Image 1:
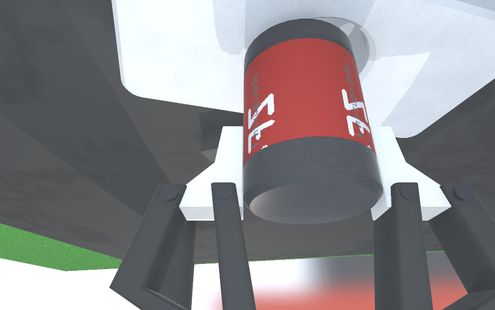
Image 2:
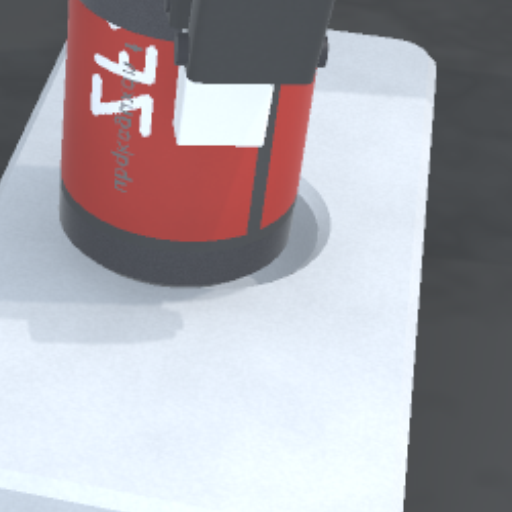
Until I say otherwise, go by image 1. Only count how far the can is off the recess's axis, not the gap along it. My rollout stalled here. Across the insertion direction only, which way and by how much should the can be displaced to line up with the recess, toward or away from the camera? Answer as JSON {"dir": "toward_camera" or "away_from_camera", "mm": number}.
{"dir": "away_from_camera", "mm": 7.5}
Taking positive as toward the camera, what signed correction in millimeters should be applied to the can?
-7.5 mm
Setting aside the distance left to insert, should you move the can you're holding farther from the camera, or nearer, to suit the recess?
Farther
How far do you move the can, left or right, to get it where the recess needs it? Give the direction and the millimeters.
6.4 mm right
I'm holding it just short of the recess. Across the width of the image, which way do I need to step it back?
To the right.
